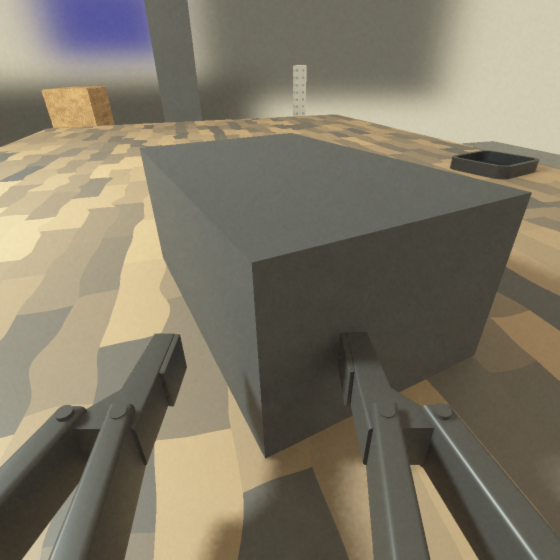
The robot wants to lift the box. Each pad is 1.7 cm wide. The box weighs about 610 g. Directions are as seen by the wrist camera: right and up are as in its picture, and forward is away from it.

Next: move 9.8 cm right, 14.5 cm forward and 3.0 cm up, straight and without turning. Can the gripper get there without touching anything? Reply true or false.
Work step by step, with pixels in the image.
Path of the gripper's tip: [261, 350] to [393, 276]
Height above the table: 4.5 cm to -0.5 cm
After 0.1 cm, a finger hits the box at [342, 331].
Answer: false

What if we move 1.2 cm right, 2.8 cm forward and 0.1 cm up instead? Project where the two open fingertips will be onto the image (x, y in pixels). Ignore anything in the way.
[226, 336] and [354, 335]

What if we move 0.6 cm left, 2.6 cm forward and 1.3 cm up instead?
[186, 311] and [315, 310]
